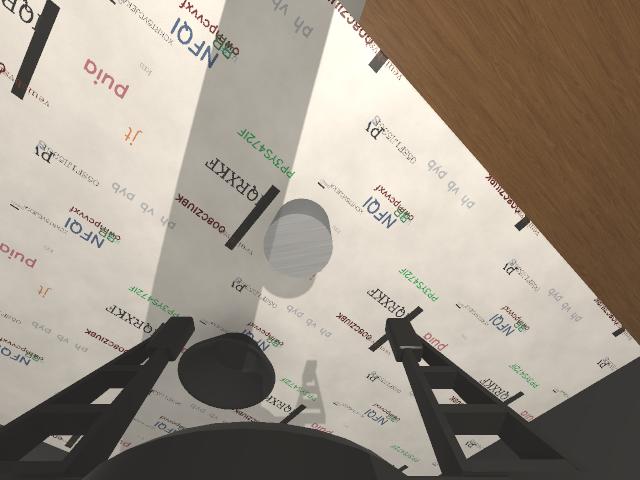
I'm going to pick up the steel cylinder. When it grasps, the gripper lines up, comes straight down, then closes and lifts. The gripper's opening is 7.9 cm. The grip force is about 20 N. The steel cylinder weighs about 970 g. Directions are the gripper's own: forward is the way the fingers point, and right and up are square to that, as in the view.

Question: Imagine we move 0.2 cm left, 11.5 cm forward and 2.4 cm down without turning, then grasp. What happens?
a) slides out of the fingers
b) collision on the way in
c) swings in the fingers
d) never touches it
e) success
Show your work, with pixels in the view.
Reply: Open fingertips: (255, 257) and (346, 258)
Their height above the table: 3.6 cm
Way in: clear.
The fingers overlap it by 1.9 cm from their tips.
They meet a corner or a slope.
That's too steep for friction to hold.
Answer: a
